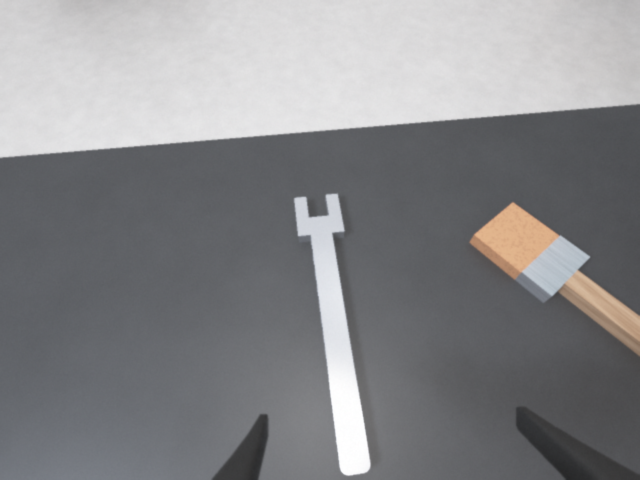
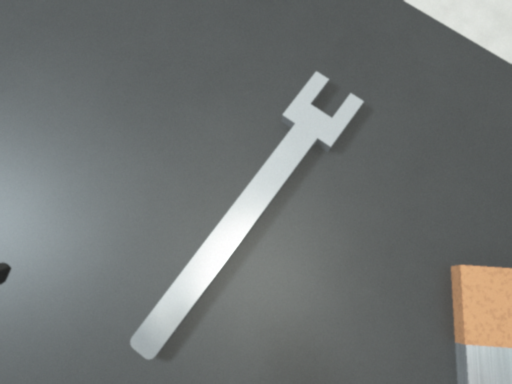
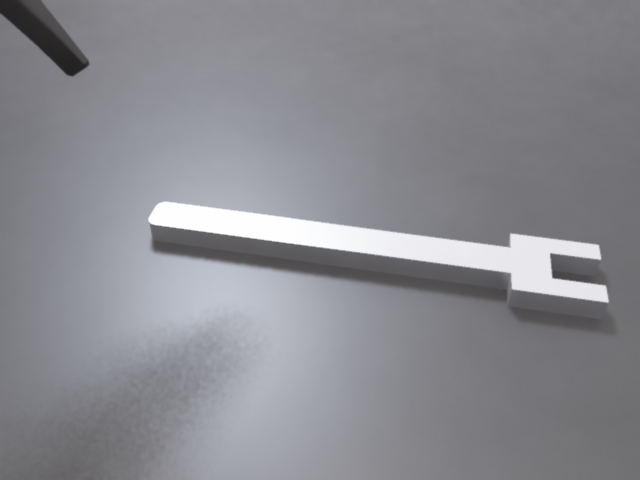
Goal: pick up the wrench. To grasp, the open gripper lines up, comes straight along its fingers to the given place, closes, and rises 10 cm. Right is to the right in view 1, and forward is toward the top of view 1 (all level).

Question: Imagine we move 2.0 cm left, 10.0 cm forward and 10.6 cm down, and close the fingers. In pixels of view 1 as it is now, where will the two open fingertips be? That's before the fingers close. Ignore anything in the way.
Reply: (269, 294) and (392, 291)

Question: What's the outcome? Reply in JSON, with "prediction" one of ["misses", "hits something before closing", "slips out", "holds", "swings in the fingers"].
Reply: {"prediction": "holds"}

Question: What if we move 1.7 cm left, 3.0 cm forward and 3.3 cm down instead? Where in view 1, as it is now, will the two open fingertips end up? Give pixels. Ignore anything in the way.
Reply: (246, 365) and (436, 359)

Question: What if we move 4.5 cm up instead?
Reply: (246, 405) and (584, 395)
